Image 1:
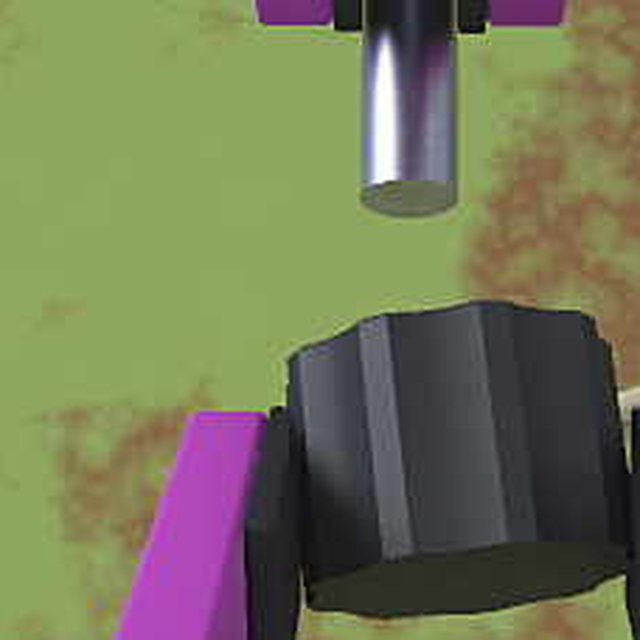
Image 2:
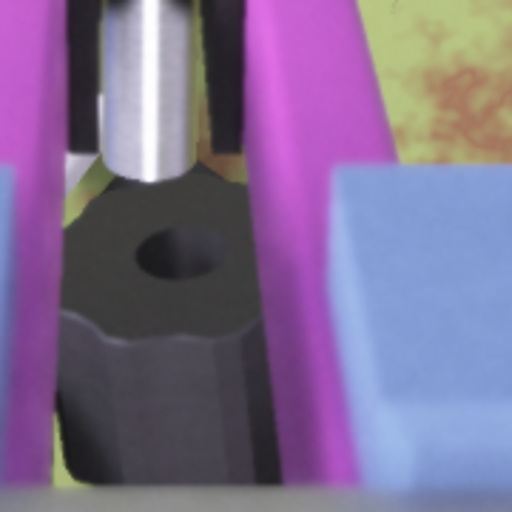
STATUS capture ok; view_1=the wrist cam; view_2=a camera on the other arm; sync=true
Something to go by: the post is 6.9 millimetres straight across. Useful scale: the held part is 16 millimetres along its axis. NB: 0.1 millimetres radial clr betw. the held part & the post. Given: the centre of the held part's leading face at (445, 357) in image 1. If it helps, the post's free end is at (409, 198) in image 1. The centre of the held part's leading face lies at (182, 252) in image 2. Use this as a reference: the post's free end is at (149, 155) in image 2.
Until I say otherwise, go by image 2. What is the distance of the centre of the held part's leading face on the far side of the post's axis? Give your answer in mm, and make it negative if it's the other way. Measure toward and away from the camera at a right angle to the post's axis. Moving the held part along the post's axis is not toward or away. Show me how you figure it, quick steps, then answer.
Image 2: leading end at (182, 252), post at (149, 155)
Image 1: leading end at (445, 357), post at (409, 198)
Let g be the gap along the axis, d the offset away from image 2's camera, and s the offset to the right in image 2
s ≈ 2.5 mm
In image 2 it looks 7.3 mm out along the axis: 0.86 g - 0.51 d = 7.3
In image 1 it looks 10.9 mm out along the axis: 0.92 g + 0.4 d - 0.01 s = 10.9
Solving: g = 10.4 mm, d = 3.3 mm
Answer: 3.3
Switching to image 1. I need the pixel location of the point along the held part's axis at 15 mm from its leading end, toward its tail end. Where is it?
(470, 568)
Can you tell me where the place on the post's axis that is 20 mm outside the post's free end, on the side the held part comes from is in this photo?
(407, 477)
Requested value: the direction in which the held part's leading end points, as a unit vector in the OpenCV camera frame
[-0.11, -0.96, 0.27]
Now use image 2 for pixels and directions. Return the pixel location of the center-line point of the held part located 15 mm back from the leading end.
(200, 411)
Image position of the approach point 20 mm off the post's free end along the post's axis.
(147, 383)
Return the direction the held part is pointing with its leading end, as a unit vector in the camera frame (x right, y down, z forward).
[-0.11, -0.91, -0.40]
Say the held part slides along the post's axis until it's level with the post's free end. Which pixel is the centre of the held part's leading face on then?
(183, 132)
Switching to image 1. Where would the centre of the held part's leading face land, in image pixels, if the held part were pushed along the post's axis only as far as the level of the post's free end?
(445, 218)
